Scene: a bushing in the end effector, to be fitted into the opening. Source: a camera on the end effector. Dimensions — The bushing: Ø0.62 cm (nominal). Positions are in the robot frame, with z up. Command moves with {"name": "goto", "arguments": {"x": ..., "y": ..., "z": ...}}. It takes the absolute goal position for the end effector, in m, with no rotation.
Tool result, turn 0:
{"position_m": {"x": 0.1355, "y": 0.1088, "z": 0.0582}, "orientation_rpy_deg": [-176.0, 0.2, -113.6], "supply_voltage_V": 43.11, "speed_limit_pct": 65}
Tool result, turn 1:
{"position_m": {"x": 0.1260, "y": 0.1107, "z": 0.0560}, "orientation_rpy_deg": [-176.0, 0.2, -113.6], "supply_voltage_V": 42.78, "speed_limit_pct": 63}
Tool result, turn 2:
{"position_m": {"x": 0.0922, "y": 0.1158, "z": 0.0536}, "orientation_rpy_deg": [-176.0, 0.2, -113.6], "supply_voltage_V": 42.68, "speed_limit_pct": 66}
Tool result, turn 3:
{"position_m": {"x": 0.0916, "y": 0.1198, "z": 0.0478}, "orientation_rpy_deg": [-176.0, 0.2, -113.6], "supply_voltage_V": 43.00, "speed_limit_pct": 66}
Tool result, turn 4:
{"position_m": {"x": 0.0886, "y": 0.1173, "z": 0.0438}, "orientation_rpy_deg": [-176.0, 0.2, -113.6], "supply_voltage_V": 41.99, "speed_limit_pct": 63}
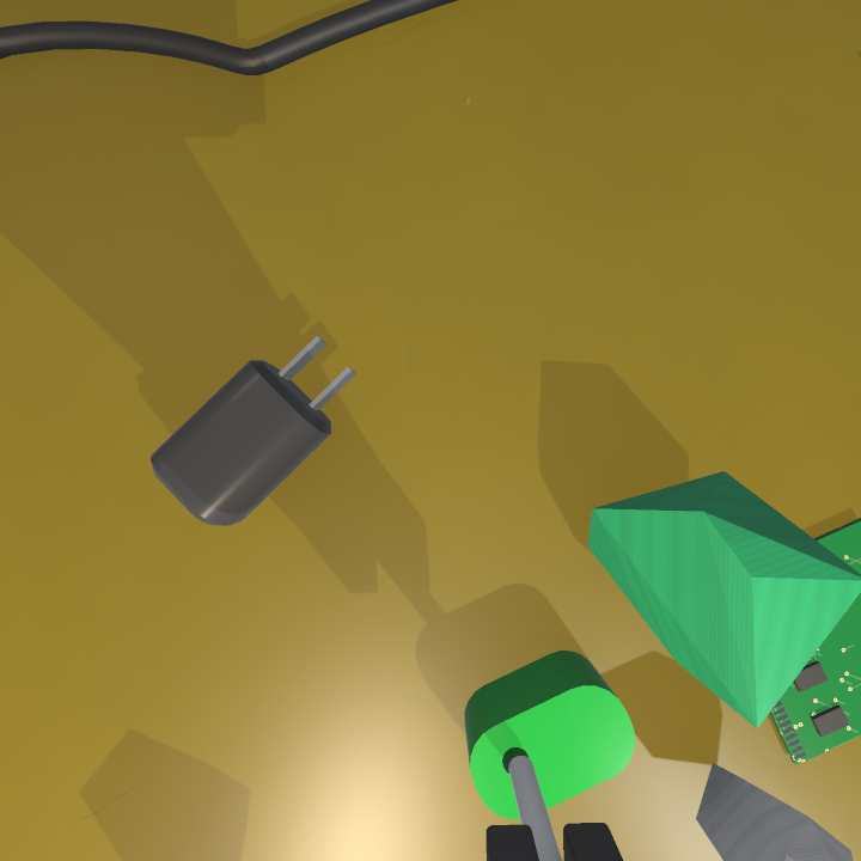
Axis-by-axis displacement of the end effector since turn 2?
{"x": -0.0036, "y": 0.0015, "z": -0.0098}

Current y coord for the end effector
0.1173 m

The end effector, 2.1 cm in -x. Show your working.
Now at {"x": 0.0886, "y": 0.1173, "z": 0.0438}
Move by {"x": -0.0210, "y": 0.0000, "z": 0.0000}
x: 0.0886 - 0.0210 = 0.0676
y: 0.1173 + 0.0000 = 0.1173
z: 0.0438 + 0.0000 = 0.0438
So: {"name": "goto", "arguments": {"x": 0.0676, "y": 0.1173, "z": 0.0438}}

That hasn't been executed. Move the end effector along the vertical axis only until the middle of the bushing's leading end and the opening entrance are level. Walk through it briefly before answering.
Now at {"x": 0.0886, "y": 0.1173, "z": 0.0438}
Move by {"x": 0.0000, "y": 0.0000, "z": -0.0029}
x: 0.0886 + 0.0000 = 0.0886
y: 0.1173 + 0.0000 = 0.1173
z: 0.0438 - 0.0029 = 0.0409
So: {"name": "goto", "arguments": {"x": 0.0886, "y": 0.1173, "z": 0.0409}}
